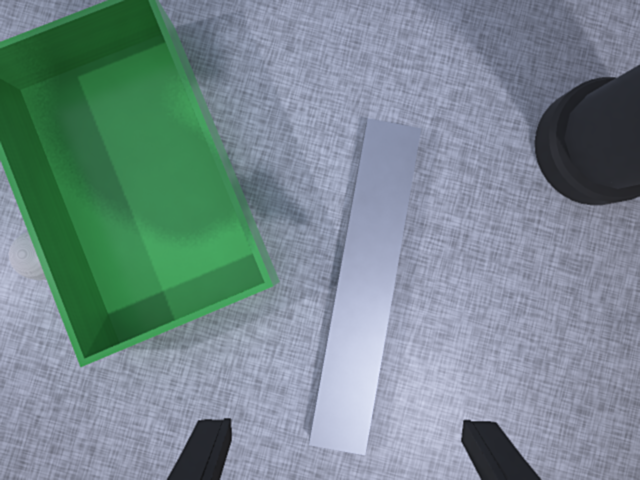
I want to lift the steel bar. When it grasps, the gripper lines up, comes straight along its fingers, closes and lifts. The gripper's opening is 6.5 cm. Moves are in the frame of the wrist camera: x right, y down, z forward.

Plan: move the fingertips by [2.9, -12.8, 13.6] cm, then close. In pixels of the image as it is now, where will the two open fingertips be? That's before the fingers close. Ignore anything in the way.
[325, 125] and [424, 127]

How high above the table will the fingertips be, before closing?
3.3 cm

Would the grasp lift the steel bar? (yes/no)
no

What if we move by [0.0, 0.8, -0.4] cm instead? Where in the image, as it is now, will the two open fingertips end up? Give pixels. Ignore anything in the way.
[228, 465] and [467, 466]

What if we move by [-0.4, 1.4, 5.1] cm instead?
[251, 400] and [405, 401]

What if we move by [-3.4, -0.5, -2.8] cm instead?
[31, 477] and [349, 478]

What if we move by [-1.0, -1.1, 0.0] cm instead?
[197, 389] and [427, 391]

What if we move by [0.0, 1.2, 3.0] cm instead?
[252, 419] and [429, 420]

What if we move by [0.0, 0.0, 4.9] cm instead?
[260, 367] and [416, 369]

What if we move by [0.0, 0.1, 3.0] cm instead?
[251, 387] and [429, 389]

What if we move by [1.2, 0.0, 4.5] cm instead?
[287, 370] and [446, 372]
